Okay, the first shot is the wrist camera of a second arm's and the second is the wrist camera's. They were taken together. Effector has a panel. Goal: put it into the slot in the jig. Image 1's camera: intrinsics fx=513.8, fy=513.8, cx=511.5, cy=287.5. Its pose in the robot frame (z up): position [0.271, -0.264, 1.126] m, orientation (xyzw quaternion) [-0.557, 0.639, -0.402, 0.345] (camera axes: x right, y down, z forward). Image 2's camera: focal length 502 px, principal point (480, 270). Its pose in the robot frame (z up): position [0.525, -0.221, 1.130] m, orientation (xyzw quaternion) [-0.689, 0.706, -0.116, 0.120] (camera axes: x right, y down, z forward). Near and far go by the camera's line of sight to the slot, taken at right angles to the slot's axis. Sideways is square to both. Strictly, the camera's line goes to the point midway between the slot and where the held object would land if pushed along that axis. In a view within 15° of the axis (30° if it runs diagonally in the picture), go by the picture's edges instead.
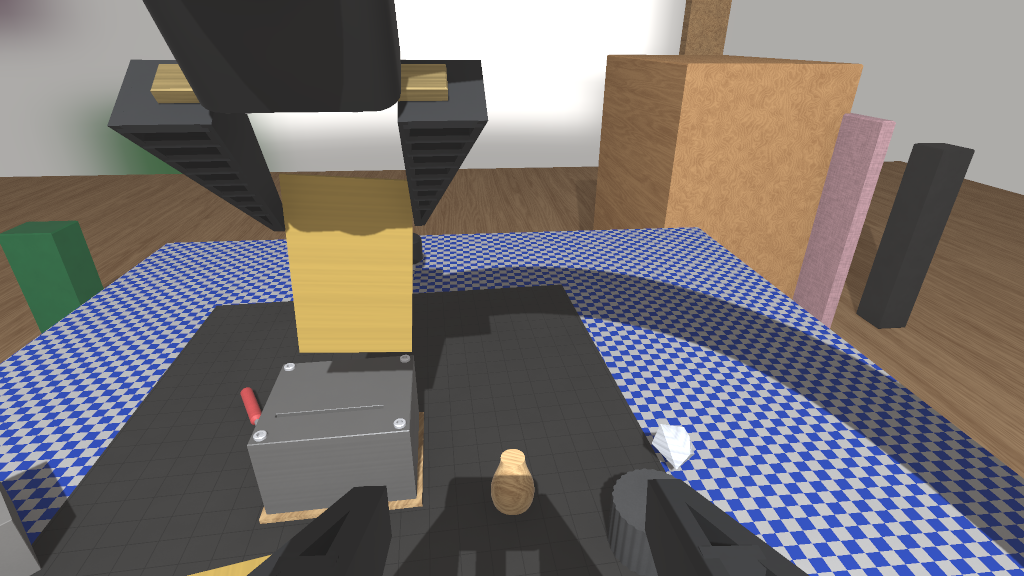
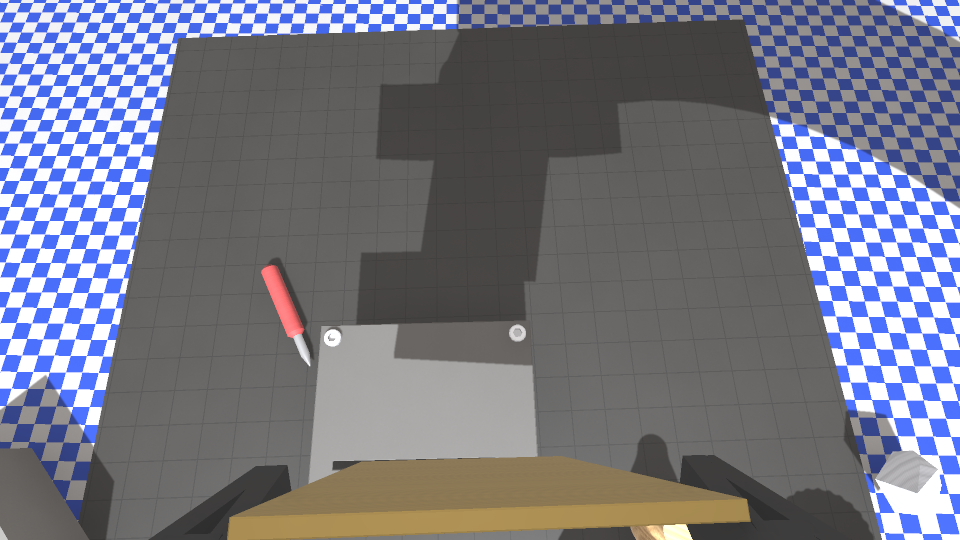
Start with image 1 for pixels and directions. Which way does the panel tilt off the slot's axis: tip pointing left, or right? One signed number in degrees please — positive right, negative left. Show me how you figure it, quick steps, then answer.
Tip at (357, 351)
50 mm back along its center line: (352, 269)
If it were straight, that would be at (344, 268)
The difference has a component of 7.4 px right
At about 2.05 px/mm, that's 7.4 / 2.05 = 3.6 mm
Its rear end leans asin(3.6 / 50) = 4° that way, so its tip points left
Final answer: -4
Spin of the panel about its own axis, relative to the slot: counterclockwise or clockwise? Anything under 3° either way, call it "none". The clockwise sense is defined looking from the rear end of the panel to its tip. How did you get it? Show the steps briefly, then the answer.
Across its tip, its midline runs from (300, 351) to (411, 351)
Matched to the slot, that would run from (300, 351) to (411, 351)
So it's rolled about 0°
Final answer: none
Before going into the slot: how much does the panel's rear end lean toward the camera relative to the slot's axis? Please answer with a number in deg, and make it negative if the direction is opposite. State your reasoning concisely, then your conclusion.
If it were straight, the panel would be seen about 58° from end-on
It's seen about 56° from end-on
Its rear end leans 58 - 56 = 2° toward the camera, so its tip points away from the camera
Final answer: 2
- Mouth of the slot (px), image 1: (329, 411)
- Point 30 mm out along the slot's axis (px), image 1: (321, 368)
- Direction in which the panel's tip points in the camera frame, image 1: [-0.09, 0.89, 0.45]
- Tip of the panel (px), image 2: (463, 463)
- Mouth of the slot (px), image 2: (413, 463)
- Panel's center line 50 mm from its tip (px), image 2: (473, 479)
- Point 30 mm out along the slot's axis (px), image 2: (401, 466)
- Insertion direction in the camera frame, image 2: [0.01, 0.33, 0.94]
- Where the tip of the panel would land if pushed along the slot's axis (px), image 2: (467, 459)
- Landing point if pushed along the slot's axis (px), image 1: (365, 407)
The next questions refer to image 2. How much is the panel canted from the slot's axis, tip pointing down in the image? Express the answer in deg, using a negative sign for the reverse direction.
-2
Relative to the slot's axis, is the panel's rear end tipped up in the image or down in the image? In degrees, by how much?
Down, 2°
